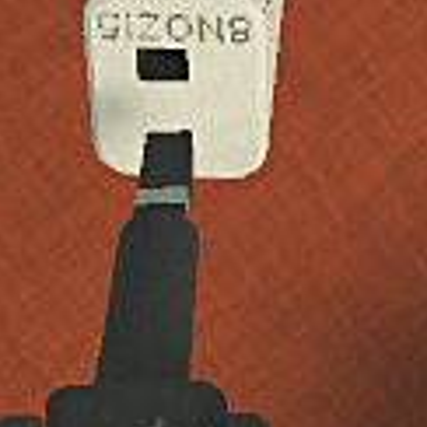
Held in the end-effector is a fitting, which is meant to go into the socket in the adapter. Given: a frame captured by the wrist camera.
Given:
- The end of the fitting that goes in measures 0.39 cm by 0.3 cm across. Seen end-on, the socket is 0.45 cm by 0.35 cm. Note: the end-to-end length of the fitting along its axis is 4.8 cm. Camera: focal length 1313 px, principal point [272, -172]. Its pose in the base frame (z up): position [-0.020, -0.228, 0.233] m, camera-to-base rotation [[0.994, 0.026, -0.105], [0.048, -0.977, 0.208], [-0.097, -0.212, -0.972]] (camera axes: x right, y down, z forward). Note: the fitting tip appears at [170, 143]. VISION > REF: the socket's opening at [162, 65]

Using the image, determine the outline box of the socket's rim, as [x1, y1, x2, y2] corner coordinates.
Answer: [136, 48, 187, 81]

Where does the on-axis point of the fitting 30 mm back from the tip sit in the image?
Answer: [138, 413]

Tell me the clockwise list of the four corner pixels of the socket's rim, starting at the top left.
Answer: [136, 48], [186, 49], [187, 81], [138, 80]

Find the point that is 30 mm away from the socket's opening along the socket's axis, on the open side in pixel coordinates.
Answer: [102, 317]

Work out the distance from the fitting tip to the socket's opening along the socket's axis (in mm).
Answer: 8.2 mm

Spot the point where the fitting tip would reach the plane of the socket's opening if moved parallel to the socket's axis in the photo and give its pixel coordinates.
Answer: [183, 85]

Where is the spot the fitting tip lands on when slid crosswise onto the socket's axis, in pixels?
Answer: [148, 122]

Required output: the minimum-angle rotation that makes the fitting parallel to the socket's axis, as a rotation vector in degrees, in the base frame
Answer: [4, -3, -3]

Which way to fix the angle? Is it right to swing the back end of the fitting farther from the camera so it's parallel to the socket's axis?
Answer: yes

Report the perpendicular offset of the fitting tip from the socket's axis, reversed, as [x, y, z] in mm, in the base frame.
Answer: [-1.8, 1.7, 1.4]

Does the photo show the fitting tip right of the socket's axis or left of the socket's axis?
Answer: right

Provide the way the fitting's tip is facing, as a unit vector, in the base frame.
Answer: [-0.11, 0.54, -0.83]

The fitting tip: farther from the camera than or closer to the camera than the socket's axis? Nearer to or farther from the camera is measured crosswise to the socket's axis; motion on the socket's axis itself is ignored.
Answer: farther

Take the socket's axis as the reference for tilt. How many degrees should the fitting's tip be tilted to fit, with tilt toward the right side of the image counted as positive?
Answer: 3°

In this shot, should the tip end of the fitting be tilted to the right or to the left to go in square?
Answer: It should be tilted to the right.
